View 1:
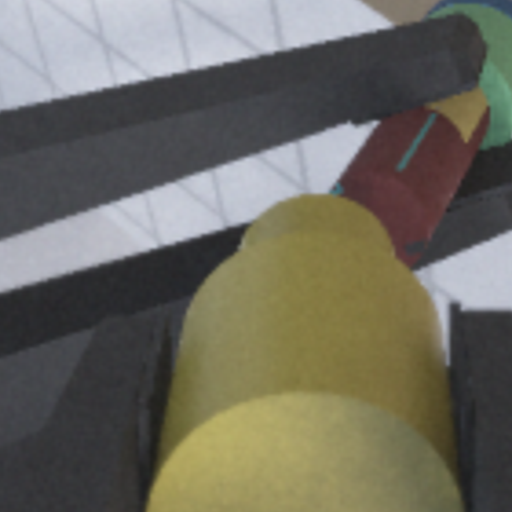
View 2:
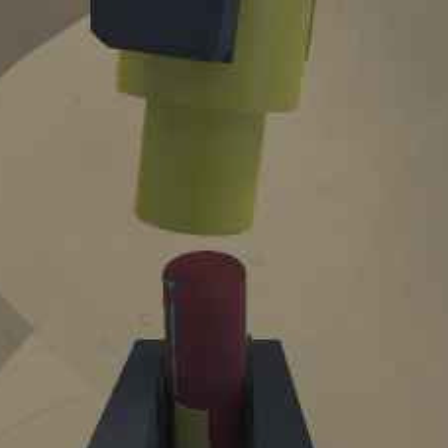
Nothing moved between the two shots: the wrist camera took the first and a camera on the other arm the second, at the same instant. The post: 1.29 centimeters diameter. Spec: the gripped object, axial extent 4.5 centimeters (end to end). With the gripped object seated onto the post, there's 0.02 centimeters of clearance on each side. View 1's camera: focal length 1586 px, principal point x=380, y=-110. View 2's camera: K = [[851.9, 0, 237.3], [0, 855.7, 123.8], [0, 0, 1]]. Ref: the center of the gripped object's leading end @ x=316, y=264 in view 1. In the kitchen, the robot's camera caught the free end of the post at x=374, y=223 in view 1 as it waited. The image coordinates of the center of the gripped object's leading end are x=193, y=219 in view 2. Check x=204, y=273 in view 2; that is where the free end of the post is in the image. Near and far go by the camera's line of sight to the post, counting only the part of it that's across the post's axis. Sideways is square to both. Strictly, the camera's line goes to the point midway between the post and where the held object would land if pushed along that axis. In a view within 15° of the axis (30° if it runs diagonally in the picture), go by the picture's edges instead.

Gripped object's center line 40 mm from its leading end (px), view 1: x=306, y=492
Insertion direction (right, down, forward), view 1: [0.27, -0.24, 0.93]
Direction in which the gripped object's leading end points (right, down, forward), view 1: [-0.02, -0.26, 0.97]
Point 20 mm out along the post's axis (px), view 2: x=202, y=154
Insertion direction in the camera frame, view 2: [0.00, 0.92, 0.40]
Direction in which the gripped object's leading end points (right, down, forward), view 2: [-0.12, 0.98, 0.14]
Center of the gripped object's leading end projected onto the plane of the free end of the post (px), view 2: x=195, y=284
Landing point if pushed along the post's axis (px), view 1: x=346, y=220
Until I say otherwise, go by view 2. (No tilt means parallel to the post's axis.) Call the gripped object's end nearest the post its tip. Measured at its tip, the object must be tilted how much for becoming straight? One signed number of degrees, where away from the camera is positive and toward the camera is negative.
+15°
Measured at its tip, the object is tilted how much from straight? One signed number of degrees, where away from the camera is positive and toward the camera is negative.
-15°
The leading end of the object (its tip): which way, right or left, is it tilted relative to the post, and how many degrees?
Left, 7°
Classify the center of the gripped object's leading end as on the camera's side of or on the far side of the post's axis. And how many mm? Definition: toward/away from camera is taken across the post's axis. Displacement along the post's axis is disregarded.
Camera's side, 3.1 mm
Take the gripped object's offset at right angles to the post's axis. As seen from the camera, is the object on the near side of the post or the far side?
near
